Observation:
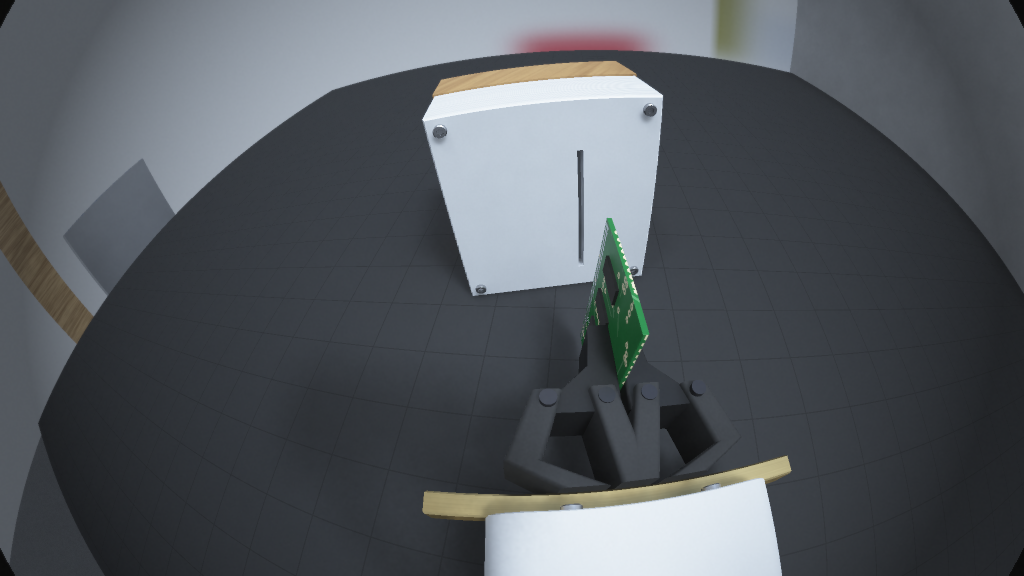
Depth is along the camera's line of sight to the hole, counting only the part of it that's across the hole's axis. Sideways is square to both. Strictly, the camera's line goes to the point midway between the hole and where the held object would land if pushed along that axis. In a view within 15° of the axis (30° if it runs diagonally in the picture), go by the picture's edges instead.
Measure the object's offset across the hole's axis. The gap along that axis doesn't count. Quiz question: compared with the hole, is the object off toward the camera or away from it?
Away from it
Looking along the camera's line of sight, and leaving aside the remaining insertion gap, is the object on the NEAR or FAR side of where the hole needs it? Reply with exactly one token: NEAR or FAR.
FAR
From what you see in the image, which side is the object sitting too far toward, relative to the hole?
The left
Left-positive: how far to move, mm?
-3.4 mm
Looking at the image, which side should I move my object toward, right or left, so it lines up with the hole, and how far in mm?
Right, 3.4 mm
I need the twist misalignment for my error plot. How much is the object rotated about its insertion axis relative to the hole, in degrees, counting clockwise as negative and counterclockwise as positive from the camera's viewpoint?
-7°
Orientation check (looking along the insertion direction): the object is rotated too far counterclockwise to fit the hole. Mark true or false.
False
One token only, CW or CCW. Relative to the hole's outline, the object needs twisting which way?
CCW
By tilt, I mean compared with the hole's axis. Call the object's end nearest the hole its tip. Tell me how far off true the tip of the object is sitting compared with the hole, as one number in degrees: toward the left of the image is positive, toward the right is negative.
-3°
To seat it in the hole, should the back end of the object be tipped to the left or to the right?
right
